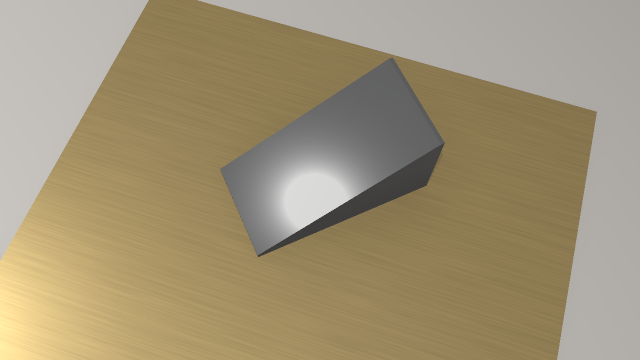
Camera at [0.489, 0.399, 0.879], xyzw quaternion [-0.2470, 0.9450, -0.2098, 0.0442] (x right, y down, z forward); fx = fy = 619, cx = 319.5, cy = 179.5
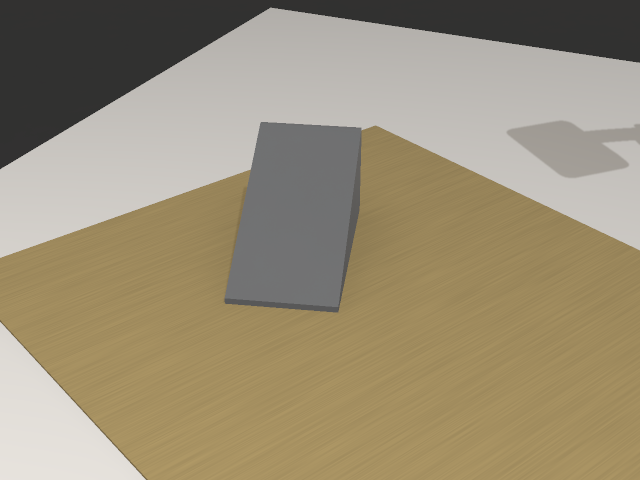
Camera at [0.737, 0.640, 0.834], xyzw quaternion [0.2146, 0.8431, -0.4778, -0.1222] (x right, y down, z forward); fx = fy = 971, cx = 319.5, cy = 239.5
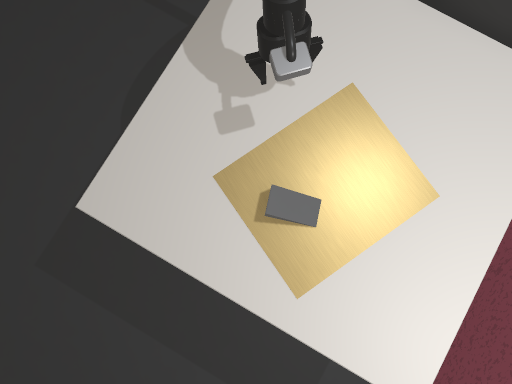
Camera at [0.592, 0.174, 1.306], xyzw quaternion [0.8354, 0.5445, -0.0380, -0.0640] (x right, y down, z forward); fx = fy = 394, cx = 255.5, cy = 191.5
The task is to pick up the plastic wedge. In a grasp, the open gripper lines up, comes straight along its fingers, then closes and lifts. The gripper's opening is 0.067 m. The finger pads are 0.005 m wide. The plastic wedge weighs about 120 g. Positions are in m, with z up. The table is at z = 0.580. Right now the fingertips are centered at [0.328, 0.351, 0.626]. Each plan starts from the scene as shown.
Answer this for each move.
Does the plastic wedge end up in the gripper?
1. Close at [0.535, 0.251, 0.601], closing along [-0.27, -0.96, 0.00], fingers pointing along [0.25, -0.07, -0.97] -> No
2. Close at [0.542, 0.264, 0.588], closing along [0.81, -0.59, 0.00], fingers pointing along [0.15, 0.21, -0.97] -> Yes
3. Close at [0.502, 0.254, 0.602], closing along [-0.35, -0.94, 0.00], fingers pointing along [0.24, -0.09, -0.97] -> No
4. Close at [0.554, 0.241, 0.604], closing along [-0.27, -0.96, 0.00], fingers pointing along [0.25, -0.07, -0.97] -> No
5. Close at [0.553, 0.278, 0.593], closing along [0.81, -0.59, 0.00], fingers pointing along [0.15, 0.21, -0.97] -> Yes
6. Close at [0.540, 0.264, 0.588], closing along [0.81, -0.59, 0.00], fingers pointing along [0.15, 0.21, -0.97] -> Yes
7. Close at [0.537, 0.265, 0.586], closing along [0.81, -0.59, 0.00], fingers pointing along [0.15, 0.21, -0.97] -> Yes
